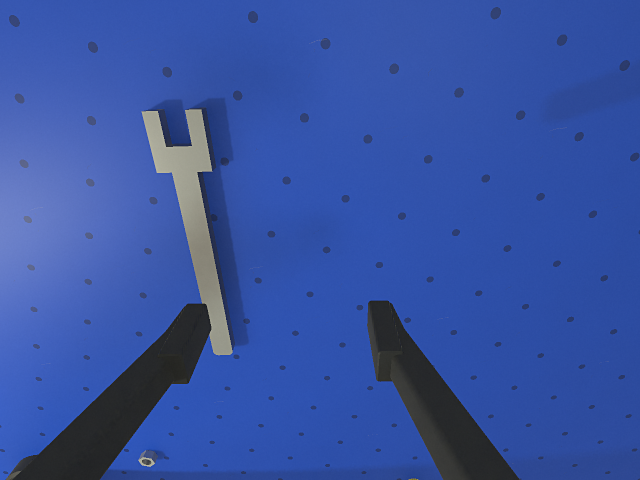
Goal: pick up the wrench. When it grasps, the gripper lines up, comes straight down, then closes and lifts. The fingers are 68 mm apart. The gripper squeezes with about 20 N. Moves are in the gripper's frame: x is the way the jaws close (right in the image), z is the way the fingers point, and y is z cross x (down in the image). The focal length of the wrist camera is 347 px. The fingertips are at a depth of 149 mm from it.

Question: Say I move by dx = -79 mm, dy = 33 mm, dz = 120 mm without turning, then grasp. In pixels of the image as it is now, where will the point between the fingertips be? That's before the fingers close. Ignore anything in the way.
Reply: [204, 252]

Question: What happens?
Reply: It's held firmly, and lifts cleanly.
